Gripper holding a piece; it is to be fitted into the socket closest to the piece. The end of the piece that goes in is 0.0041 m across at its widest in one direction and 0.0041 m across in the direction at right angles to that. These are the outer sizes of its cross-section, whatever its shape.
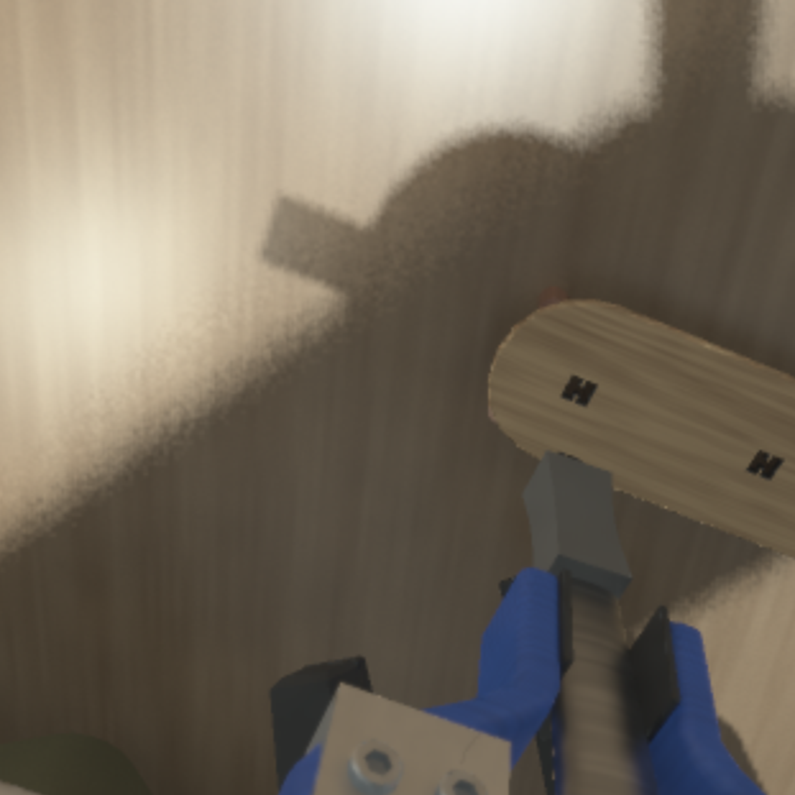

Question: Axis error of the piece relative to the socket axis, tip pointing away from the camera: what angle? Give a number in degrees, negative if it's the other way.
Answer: -2.2

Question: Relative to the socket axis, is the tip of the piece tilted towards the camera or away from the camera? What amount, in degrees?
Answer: Towards, 2.2°

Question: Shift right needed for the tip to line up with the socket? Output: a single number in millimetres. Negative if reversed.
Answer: 2.9

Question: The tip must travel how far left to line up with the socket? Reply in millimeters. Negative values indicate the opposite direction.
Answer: -2.9

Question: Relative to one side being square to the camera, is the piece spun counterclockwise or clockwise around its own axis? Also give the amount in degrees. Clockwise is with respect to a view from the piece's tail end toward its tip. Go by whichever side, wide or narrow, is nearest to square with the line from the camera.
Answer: Unclear from this view: somewhere between 41.0° clockwise and 12.0° clockwise. A closer look or another angle would help.

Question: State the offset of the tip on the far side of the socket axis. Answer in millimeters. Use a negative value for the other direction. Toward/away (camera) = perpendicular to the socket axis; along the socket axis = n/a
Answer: 3.0

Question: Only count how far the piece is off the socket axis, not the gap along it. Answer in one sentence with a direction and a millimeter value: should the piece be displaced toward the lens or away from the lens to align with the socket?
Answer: It should be displaced 3.0 mm toward the lens.

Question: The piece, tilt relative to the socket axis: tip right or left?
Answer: Left

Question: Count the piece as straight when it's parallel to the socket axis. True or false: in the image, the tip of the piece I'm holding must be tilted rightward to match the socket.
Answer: True

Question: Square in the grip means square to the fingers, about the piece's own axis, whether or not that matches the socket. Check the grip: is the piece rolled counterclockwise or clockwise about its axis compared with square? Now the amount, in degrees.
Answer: Hard to tell from this view: somewhere between 6.0° clockwise and 23.0° counterclockwise. A closer look or another angle would help.

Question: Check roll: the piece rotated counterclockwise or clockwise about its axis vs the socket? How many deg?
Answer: Hard to tell from this view: somewhere between 20.0° clockwise and 9.0° counterclockwise. A closer look or another angle would help.

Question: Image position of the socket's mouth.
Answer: [579, 391]

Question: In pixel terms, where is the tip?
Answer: [563, 459]

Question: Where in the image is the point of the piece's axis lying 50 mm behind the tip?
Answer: [599, 730]

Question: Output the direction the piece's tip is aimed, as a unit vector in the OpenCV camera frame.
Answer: [0.01, -0.48, 0.88]

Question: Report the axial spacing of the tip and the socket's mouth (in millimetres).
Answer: 15.3 mm

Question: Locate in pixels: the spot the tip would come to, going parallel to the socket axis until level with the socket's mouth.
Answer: [562, 406]

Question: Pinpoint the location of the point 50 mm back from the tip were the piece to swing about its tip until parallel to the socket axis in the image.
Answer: [569, 718]
